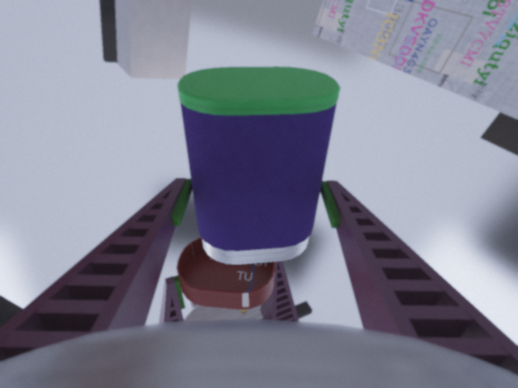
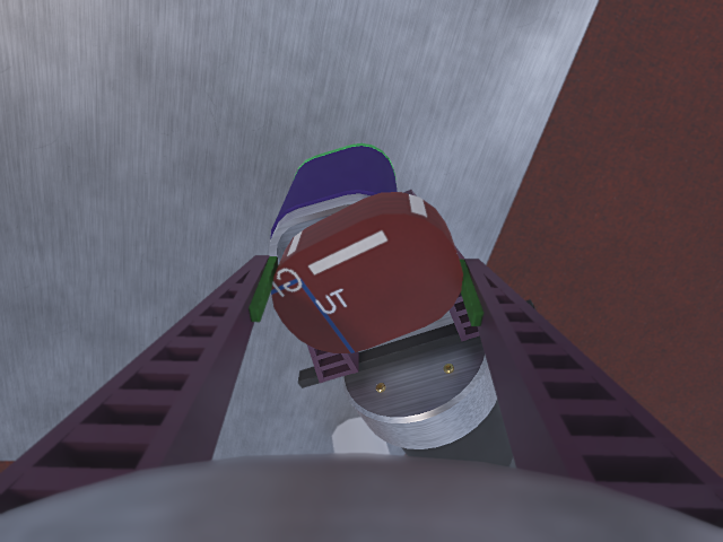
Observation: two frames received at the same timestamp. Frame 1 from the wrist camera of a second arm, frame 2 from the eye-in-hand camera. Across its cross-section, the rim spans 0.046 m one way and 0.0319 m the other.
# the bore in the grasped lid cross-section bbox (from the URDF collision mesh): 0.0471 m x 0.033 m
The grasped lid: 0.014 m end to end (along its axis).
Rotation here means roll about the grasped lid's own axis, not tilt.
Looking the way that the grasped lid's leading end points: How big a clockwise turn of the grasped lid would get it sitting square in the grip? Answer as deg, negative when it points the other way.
29.3
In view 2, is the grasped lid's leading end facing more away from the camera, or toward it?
Away
